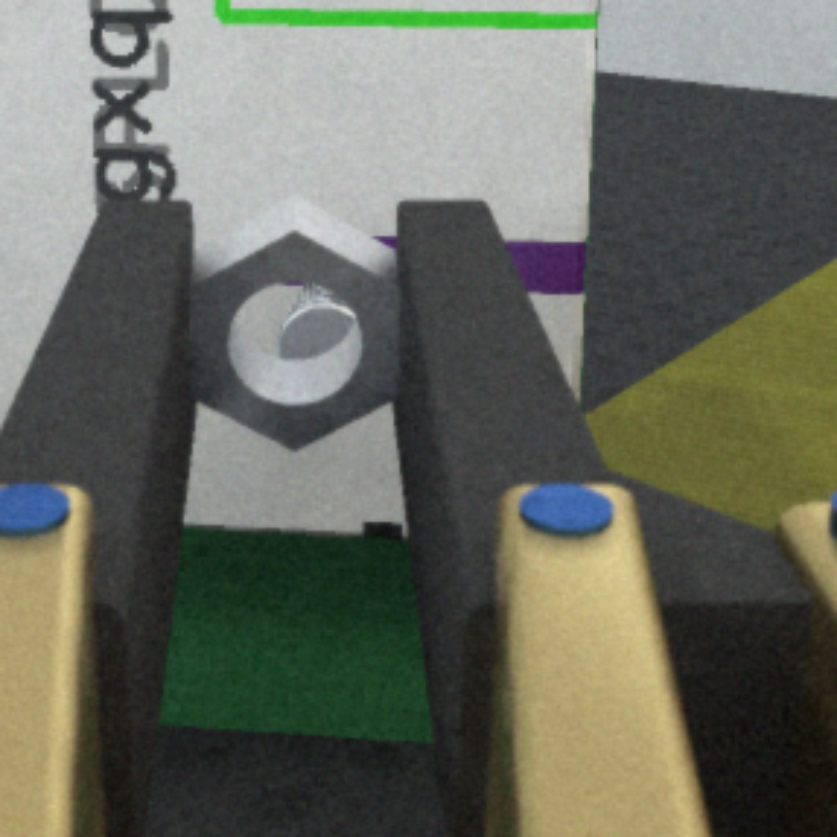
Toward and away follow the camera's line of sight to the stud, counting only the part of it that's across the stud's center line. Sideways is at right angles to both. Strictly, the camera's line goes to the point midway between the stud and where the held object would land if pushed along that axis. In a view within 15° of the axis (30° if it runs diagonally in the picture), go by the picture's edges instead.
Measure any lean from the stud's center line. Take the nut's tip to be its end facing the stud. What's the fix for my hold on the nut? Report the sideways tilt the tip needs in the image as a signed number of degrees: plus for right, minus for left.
10°

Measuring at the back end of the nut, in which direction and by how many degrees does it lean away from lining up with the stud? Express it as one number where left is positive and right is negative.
-10°

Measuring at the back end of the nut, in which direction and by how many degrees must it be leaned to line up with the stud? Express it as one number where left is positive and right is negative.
+10°

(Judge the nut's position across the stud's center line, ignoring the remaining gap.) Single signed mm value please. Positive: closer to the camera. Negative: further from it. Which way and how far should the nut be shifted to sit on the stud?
-10.7

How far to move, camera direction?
10.7 mm away from the camera.

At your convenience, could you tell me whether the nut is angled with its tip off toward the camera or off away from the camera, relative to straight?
Toward

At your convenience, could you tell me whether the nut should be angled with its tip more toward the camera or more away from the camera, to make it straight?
Away

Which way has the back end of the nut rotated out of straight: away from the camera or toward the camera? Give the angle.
Away from the camera, 3°
